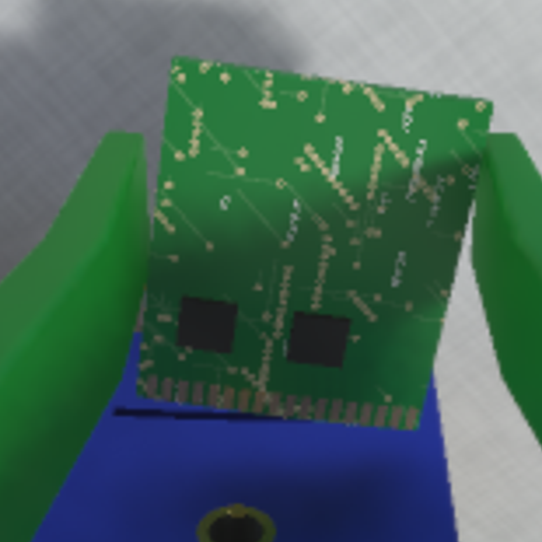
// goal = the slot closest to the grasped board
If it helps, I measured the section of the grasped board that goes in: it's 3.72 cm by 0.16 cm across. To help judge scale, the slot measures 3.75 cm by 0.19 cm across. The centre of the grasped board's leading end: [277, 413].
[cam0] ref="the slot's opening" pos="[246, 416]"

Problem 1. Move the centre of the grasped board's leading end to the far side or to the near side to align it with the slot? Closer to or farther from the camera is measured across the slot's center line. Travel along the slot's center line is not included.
far side

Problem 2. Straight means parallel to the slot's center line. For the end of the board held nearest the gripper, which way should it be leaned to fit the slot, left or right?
left

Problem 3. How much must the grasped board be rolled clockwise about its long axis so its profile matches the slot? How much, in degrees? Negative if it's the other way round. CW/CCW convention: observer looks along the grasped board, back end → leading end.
0.6

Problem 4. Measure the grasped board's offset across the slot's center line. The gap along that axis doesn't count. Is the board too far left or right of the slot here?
right

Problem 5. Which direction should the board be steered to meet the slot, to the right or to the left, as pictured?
It should be steered to the left.

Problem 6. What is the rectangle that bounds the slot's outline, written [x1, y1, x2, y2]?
[112, 407, 382, 421]

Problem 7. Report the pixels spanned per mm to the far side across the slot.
4.3

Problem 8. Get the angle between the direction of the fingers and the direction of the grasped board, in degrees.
89.9

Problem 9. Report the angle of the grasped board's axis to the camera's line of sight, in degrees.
52.1

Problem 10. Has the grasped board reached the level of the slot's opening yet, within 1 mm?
no

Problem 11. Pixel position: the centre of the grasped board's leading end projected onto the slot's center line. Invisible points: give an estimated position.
[245, 383]

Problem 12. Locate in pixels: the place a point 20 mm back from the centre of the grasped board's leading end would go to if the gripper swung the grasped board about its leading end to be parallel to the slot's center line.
[274, 287]

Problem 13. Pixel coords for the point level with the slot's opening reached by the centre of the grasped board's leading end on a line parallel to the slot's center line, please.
[278, 447]

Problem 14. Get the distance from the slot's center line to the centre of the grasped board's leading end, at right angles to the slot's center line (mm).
8.2
